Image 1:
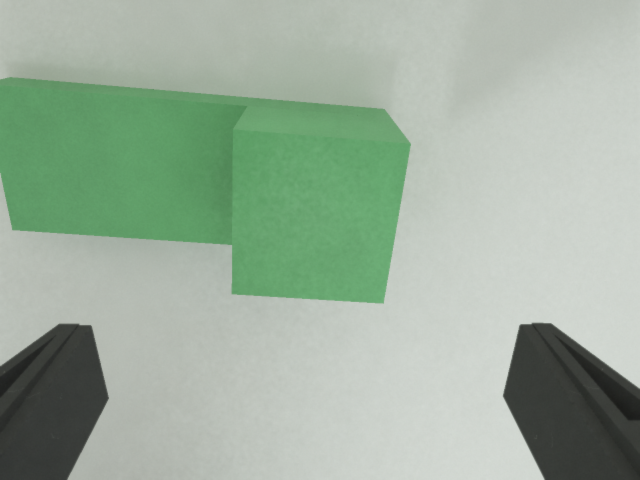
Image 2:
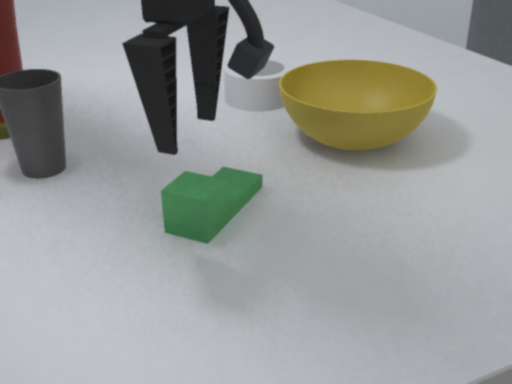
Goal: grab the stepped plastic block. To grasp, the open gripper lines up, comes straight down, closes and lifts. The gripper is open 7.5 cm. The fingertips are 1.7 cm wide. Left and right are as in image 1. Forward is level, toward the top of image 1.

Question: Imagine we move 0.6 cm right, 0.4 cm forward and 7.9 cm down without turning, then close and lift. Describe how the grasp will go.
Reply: It's held firmly, and lifts cleanly.
